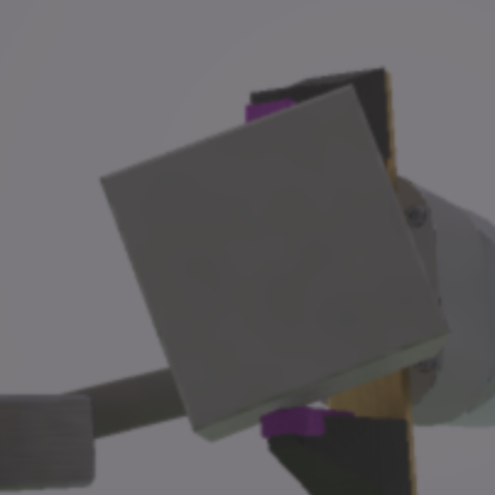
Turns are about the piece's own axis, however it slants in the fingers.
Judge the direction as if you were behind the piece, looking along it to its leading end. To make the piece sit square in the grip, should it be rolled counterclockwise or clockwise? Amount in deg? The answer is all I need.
Counterclockwise, 17.8 degrees
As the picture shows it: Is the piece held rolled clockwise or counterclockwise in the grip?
Counterclockwise
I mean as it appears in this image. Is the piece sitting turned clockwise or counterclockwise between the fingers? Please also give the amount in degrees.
Counterclockwise, 17.8 degrees
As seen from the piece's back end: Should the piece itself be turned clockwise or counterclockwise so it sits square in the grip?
Counterclockwise
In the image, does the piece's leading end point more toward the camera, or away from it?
Toward
